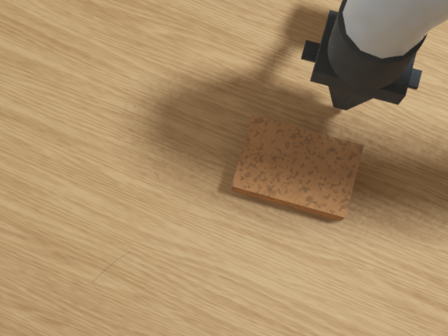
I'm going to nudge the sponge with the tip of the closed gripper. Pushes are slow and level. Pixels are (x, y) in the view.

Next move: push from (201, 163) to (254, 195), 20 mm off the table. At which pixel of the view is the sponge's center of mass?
(296, 168)

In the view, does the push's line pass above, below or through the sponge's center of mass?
Below it

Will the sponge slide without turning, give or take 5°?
No.
